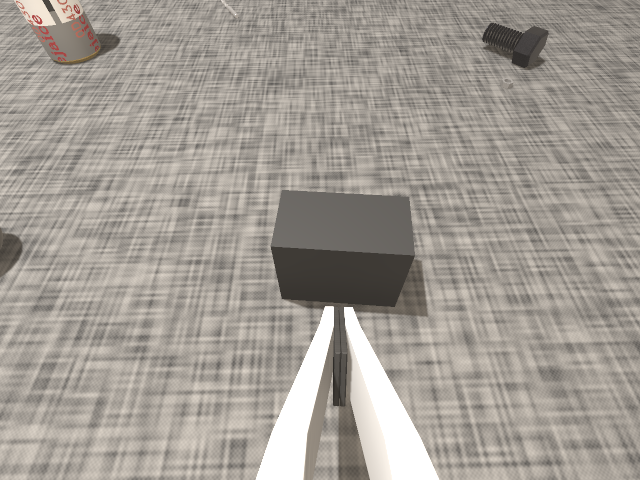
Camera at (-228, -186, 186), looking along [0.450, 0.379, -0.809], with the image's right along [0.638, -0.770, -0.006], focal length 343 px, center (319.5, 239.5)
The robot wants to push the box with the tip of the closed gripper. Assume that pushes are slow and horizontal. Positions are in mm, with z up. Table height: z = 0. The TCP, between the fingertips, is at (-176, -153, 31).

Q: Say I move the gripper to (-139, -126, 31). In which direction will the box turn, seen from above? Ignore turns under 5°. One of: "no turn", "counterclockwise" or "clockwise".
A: no turn

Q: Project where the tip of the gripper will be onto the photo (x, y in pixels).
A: (341, 249)

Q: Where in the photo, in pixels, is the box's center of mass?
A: (341, 251)
